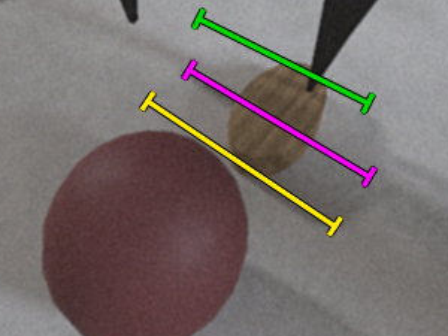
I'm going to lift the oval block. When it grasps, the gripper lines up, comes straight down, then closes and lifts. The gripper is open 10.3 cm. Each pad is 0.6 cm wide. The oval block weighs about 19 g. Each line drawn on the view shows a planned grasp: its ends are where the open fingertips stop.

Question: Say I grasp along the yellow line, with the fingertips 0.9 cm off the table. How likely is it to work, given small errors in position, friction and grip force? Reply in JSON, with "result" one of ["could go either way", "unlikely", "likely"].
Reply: {"result": "unlikely"}
